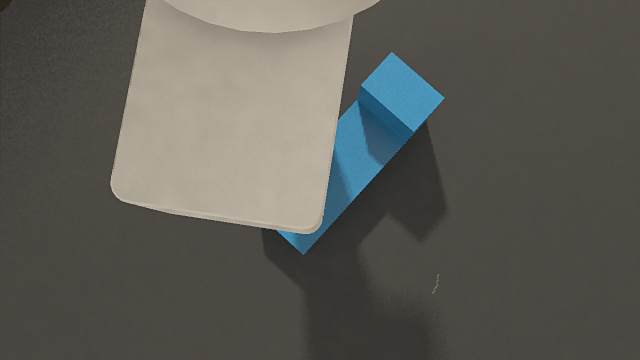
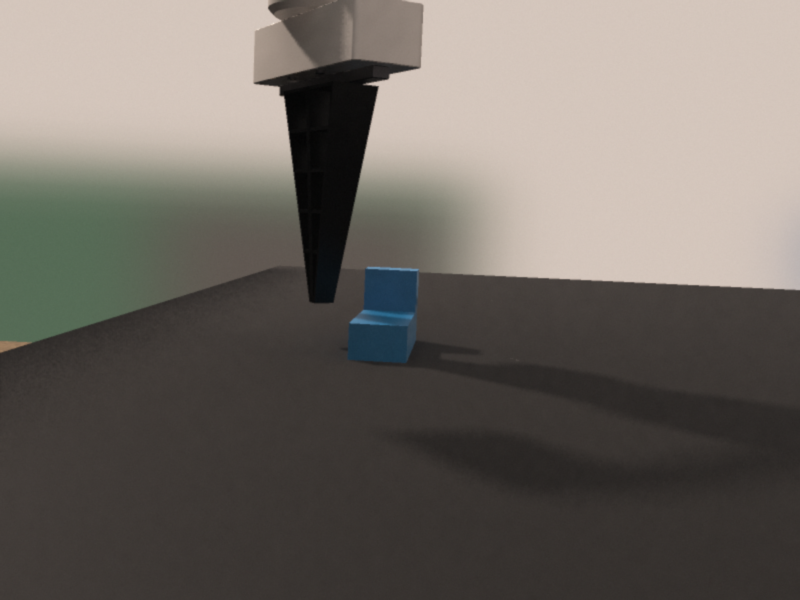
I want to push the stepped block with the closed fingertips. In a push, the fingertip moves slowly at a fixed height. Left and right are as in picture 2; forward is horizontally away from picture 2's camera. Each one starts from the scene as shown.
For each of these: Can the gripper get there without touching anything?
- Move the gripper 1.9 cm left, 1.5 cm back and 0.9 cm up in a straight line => Yes.
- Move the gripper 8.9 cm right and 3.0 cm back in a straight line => Yes.
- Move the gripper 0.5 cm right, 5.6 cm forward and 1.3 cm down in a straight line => Yes.
